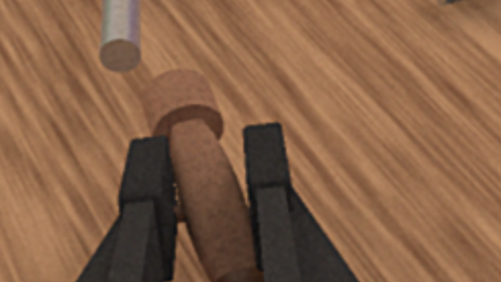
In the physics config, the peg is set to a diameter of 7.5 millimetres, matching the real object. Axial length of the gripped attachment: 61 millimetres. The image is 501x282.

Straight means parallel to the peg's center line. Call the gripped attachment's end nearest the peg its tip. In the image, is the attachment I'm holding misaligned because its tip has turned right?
No

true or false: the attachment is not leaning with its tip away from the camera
true

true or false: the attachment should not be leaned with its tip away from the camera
false

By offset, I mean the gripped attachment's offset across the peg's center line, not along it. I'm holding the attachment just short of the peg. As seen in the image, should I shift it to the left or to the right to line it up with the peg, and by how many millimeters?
To the left, 9.7 mm

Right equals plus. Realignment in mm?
-9.7 mm

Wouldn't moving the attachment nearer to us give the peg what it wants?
Yes

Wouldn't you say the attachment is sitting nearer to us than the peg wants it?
No

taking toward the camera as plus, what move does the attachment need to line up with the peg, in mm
+0.8 mm
